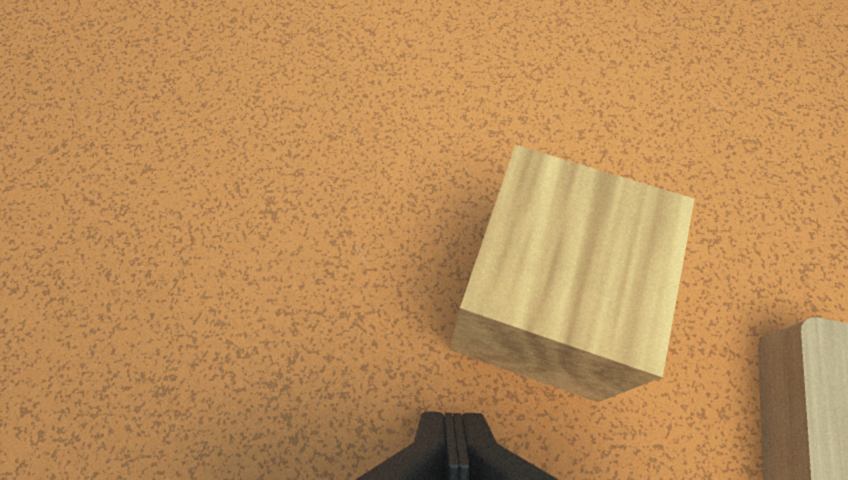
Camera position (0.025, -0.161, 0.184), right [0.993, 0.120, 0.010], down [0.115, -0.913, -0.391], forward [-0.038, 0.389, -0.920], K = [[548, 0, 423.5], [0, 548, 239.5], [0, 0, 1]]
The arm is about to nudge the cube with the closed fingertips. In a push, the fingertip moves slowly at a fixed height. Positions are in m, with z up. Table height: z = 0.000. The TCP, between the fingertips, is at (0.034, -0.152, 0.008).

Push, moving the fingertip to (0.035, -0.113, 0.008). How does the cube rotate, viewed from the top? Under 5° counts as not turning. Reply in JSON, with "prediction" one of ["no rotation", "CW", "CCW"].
{"prediction": "CW"}

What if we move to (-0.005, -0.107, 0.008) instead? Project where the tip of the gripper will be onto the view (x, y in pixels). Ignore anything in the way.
(350, 286)

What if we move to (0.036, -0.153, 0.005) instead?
(455, 448)
